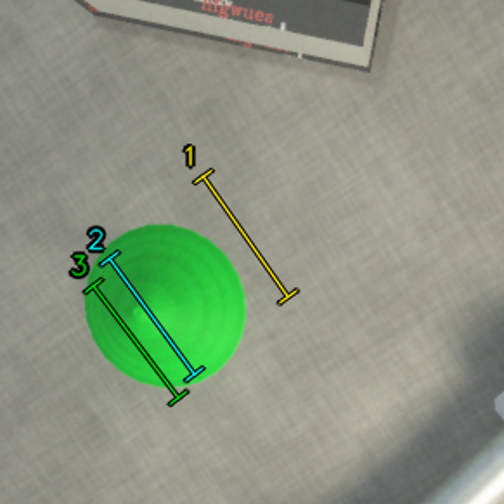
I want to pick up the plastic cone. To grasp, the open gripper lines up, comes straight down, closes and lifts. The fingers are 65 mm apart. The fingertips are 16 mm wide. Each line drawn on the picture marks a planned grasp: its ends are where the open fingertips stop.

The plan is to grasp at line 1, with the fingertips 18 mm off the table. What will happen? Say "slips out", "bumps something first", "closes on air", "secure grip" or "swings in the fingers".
closes on air
